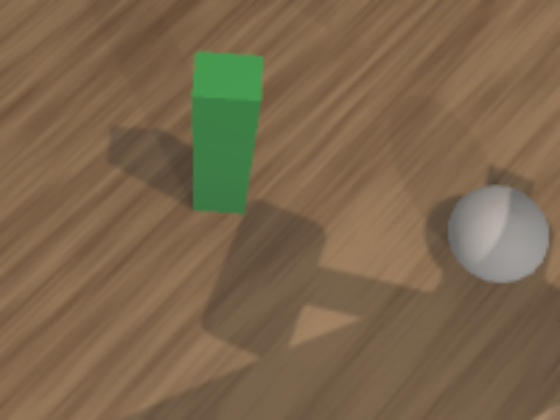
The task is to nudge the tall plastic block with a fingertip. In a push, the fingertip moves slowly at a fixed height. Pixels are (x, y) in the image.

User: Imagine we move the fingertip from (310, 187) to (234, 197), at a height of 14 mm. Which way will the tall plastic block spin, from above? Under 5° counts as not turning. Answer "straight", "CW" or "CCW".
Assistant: CW
